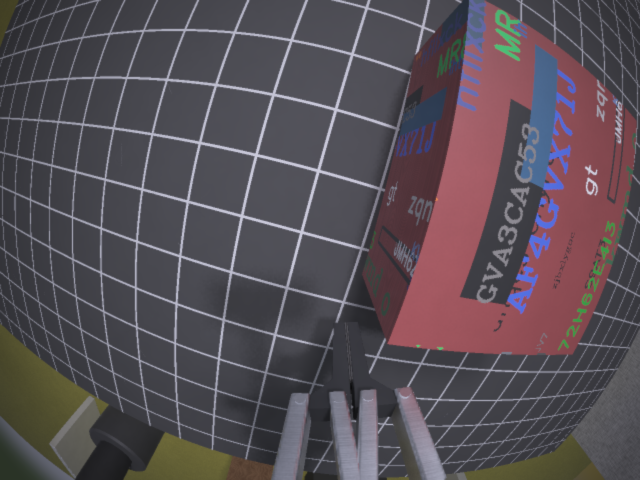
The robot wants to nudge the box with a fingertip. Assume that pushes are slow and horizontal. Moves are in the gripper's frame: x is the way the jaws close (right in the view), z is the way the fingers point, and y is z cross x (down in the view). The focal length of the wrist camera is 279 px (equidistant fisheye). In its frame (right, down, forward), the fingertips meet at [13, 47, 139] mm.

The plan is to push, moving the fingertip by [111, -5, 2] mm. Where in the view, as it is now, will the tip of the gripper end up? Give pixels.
[523, 303]

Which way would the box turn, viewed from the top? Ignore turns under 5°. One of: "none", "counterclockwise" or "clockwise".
counterclockwise

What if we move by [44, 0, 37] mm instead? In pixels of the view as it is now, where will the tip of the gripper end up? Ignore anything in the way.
[409, 283]

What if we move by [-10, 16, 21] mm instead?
[326, 322]

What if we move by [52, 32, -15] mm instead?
[431, 377]
